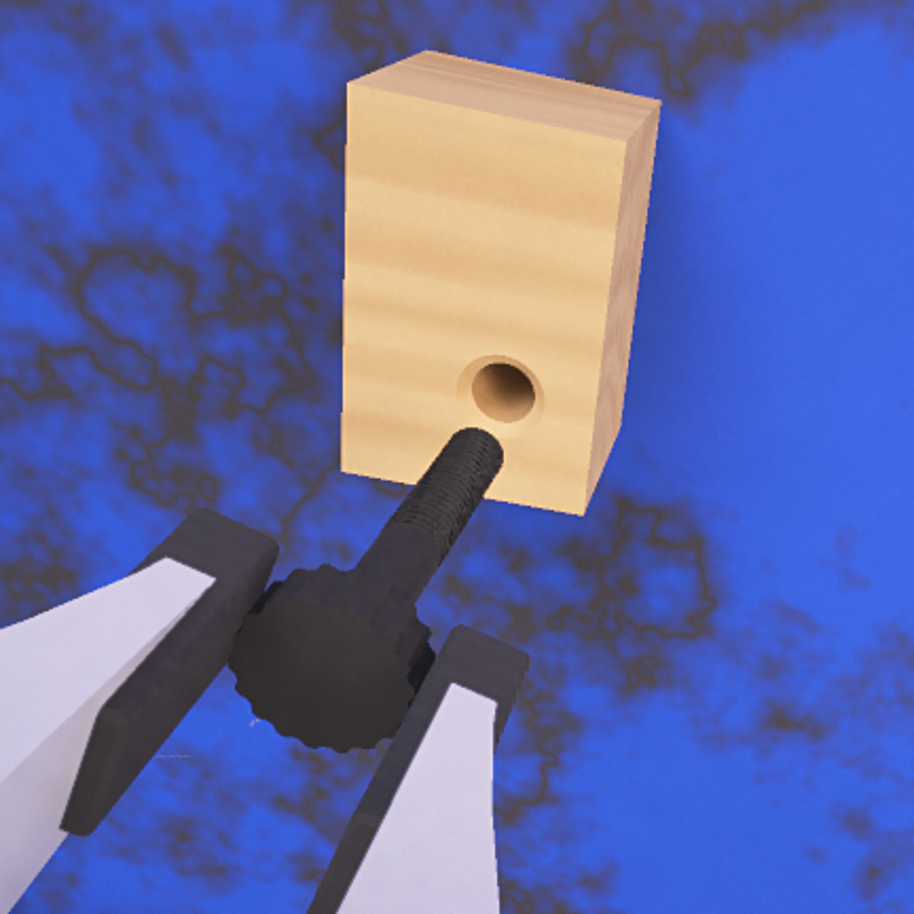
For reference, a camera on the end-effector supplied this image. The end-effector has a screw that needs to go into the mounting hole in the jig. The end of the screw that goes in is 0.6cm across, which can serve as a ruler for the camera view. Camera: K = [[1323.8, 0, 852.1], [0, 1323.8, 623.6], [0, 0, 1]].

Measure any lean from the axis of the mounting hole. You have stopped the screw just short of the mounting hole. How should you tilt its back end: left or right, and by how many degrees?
Right, 3°
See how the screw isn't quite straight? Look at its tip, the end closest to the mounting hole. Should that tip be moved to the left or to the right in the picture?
Left
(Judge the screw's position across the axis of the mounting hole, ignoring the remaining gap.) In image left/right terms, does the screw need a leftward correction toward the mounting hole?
Yes
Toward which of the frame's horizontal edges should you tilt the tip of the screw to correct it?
Toward the bottom edge
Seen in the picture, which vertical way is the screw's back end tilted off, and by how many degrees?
Down, 3°
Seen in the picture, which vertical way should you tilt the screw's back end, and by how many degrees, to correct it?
Up, 3°
